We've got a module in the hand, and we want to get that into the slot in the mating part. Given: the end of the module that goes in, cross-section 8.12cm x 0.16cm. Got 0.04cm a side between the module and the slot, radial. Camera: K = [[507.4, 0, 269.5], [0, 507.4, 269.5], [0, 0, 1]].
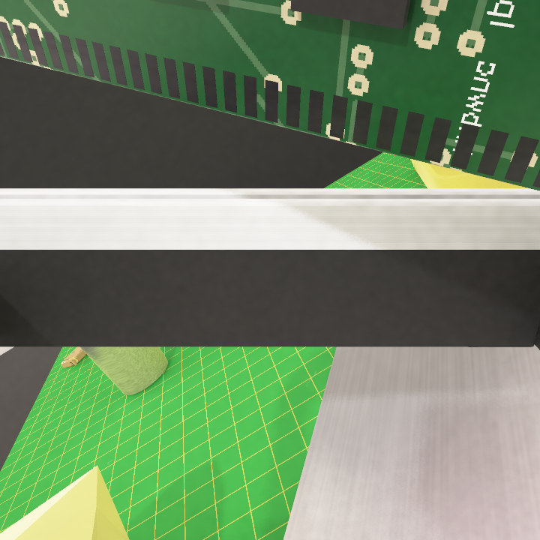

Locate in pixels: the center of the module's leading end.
(116, 82)
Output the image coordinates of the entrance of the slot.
(260, 195)
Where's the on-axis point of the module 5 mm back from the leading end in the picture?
(105, 29)
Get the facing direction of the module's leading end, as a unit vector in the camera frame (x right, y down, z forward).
[0.00, 0.70, 0.71]
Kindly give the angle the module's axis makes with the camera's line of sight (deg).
66
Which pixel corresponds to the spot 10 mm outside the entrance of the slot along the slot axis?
(259, 122)
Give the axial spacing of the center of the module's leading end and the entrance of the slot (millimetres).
17
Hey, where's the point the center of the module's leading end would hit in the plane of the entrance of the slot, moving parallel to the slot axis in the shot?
(137, 239)
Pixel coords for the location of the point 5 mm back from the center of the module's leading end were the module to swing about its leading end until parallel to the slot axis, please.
(109, 26)
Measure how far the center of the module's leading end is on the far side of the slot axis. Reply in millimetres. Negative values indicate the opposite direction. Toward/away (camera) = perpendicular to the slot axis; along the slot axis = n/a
-14
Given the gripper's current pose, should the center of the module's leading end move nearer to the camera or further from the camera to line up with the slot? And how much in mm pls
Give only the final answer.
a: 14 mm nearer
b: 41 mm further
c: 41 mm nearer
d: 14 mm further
d
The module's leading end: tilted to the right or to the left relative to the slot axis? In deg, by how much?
2° right
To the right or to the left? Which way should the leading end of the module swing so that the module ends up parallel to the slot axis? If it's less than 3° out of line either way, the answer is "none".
none
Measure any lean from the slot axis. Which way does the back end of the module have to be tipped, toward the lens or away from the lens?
Away from the lens
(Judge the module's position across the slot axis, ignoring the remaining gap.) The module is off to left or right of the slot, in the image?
Left
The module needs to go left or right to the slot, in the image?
Right
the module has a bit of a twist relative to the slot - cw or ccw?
cw
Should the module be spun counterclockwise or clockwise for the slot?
Counterclockwise
